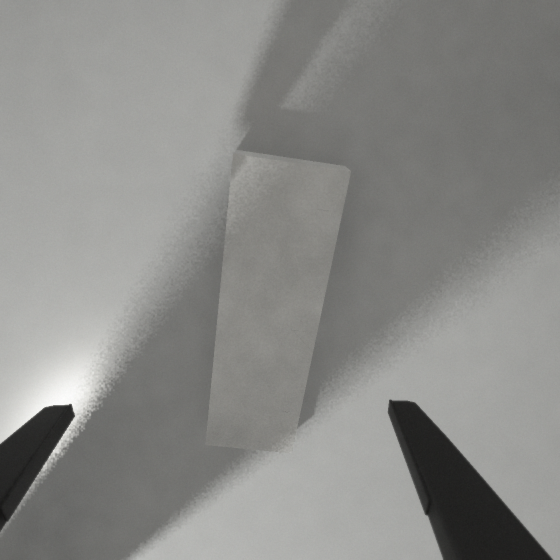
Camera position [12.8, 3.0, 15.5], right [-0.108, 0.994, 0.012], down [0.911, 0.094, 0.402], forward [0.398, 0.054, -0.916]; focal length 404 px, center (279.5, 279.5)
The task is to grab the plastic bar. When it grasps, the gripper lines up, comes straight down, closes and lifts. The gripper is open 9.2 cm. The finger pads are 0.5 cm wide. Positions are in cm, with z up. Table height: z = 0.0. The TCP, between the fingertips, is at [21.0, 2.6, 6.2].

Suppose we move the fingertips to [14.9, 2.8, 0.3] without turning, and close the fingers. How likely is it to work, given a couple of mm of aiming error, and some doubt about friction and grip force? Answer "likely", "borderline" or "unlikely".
borderline
